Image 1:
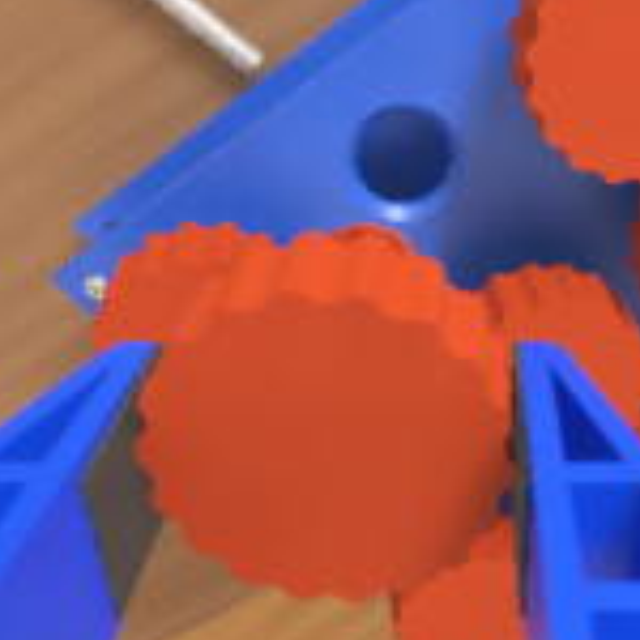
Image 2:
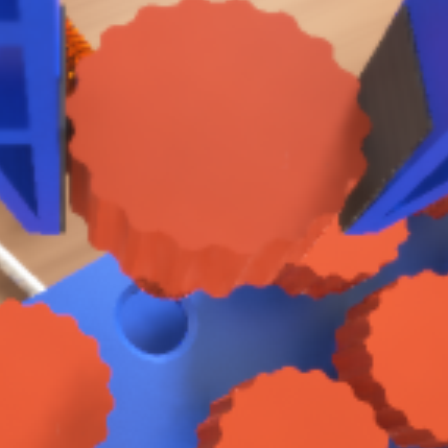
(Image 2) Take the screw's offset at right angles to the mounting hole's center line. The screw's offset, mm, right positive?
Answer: -9 mm
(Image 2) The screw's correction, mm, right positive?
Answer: 9 mm
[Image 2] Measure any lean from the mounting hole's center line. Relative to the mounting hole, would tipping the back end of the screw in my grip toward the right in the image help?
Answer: Yes
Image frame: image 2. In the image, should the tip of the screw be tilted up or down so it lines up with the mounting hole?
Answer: up
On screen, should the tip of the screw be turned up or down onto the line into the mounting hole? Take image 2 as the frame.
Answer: up
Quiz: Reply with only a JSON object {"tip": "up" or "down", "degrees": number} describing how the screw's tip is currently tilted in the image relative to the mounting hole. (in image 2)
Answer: {"tip": "down", "degrees": 3}
